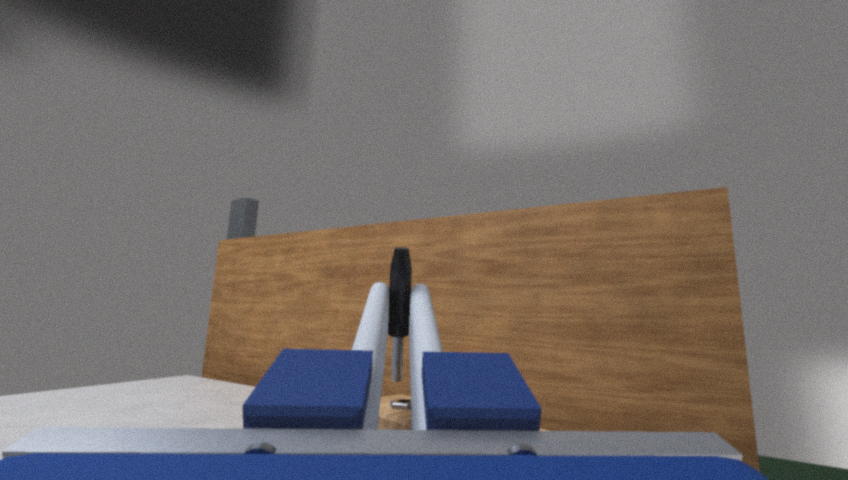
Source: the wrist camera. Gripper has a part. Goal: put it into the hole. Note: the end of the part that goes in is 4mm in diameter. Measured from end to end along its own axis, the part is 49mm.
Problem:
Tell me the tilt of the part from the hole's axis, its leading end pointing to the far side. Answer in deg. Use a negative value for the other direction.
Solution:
+19
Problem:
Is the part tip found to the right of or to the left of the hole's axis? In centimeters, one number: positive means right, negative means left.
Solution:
-0.30
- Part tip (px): [396, 380]
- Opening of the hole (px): [404, 401]
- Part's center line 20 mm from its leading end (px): [398, 328]
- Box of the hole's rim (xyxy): [397, 399, 410, 402]
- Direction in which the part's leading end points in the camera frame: [-0.05, 0.99, 0.14]
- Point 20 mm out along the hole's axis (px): [406, 343]
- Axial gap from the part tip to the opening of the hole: 0.67 cm
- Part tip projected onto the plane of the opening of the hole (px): [395, 400]
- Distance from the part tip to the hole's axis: 0.33 cm
